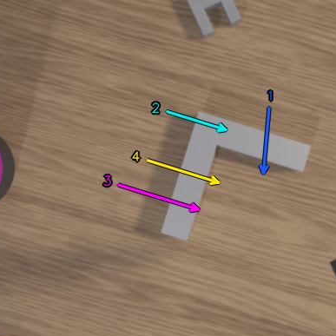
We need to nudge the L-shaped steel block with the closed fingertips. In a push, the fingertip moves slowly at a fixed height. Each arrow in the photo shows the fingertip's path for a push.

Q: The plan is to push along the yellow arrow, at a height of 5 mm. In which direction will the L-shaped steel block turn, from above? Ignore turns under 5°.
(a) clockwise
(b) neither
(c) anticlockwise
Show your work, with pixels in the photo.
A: The push goes from (147, 160) to (218, 182).
In the photo, it goes mostly right.
The center of mass is at (222, 162).
The push's line passes below the center of mass.
Pushing right, below the center of mass, turns it counterclockwise.
Answer: c
